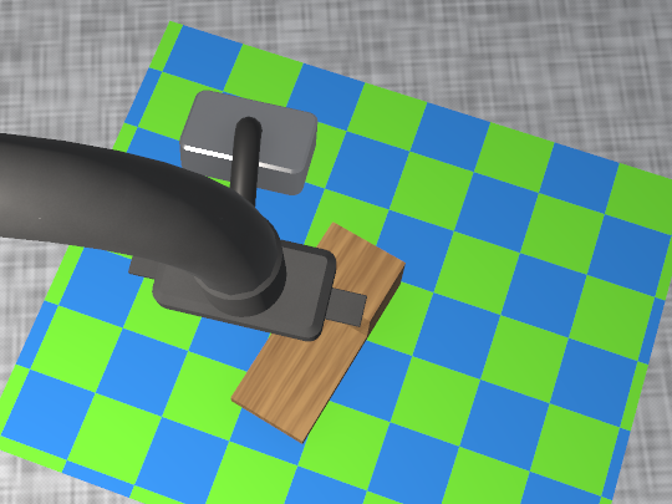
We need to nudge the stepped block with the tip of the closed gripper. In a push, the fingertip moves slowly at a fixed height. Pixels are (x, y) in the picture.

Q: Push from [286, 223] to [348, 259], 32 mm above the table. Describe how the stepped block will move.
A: It slides, and turns clockwise by about 25° (seen from above).
